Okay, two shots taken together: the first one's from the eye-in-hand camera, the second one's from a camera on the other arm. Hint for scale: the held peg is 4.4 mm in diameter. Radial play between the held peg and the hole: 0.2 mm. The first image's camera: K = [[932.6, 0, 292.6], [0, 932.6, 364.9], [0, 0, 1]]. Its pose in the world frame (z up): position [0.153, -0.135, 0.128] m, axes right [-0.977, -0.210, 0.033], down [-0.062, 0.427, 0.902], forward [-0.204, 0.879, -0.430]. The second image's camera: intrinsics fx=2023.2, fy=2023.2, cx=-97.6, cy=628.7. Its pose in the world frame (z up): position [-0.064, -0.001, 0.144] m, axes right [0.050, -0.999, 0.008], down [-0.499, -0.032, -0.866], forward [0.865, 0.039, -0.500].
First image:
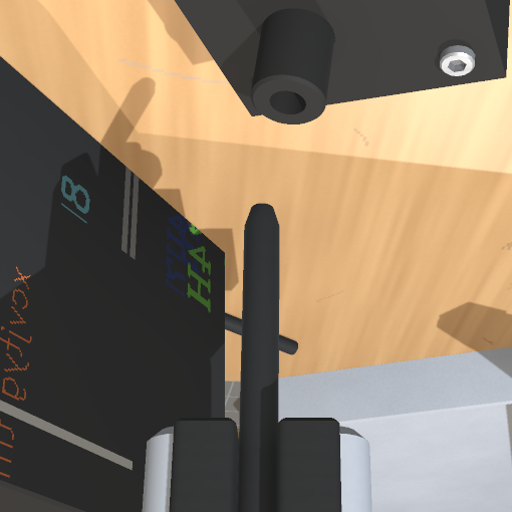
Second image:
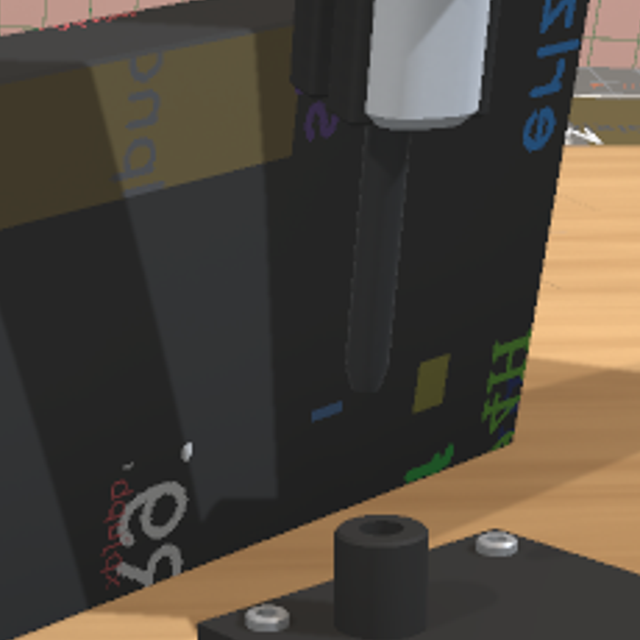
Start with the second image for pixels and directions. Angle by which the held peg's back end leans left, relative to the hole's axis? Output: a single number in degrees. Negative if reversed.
-4

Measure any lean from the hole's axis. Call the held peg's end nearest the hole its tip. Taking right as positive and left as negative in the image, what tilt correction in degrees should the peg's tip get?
4°

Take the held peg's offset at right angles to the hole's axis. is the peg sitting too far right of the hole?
no

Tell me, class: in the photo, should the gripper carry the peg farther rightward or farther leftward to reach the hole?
It should carry it farther rightward.

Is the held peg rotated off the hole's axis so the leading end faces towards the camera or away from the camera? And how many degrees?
away, 6 degrees

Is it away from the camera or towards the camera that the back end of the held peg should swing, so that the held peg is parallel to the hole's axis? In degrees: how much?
away, 6 degrees

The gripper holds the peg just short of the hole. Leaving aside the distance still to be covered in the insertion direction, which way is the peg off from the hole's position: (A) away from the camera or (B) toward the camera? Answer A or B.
A

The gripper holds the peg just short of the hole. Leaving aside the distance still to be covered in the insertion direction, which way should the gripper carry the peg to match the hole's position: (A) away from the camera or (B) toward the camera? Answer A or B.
B

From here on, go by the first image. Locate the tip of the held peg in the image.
(262, 209)

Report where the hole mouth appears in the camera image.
(287, 102)

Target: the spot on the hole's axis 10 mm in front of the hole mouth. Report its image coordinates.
(277, 167)

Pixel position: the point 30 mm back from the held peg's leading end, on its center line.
(258, 436)

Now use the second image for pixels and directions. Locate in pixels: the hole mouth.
(381, 528)

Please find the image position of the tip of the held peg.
(364, 387)

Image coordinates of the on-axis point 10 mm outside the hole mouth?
(382, 438)

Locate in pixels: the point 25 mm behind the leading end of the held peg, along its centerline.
(386, 151)

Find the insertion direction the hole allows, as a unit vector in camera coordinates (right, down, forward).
[0.08, 0.93, 0.37]

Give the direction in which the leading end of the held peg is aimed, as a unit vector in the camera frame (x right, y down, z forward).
[0.02, 0.88, 0.48]

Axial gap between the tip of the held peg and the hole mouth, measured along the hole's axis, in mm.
15.4 mm

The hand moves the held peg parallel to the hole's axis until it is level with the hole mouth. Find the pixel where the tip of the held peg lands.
(364, 526)

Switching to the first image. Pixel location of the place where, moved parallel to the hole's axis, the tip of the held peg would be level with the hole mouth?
(278, 109)

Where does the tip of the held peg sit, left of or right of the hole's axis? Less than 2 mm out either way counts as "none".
none

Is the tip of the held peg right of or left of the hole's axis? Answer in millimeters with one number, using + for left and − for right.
+1.1
